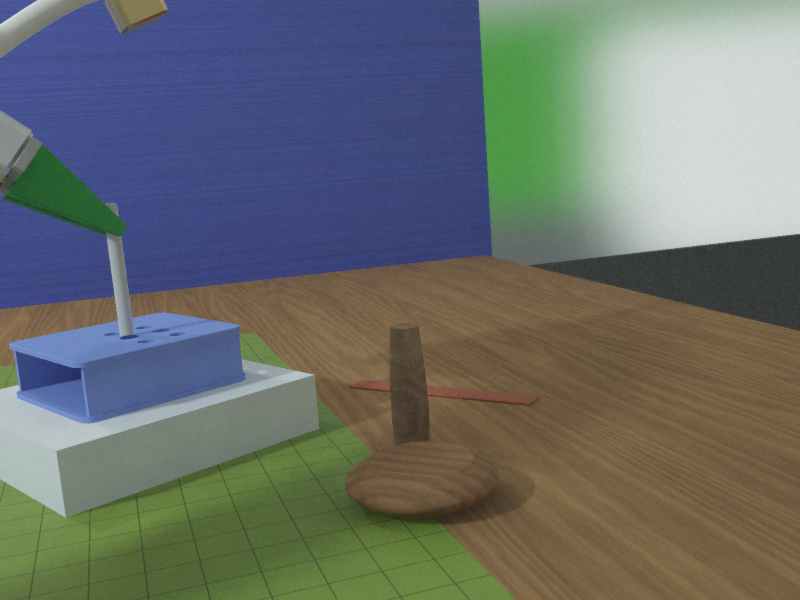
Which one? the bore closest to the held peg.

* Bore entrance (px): [129, 337]
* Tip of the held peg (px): [127, 335]
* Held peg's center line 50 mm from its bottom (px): [116, 254]
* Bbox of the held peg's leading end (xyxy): [121, 334, 133, 336]
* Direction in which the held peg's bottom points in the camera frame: [0.12, 0.99, 0.05]
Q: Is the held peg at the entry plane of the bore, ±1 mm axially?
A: Yes
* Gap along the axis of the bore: 0.6 mm
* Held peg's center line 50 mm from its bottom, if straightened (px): [117, 254]
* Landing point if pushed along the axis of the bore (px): [127, 336]
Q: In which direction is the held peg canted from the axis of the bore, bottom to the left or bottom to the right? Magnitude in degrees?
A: Right, 0.4 degrees
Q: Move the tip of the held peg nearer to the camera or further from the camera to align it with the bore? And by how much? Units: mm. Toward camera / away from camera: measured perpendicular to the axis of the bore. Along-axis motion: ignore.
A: Unclear from this view: somewhere between 10.0 mm nearer and 4.0 mm further. A closer look or another angle would help.
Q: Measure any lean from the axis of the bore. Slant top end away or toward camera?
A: toward
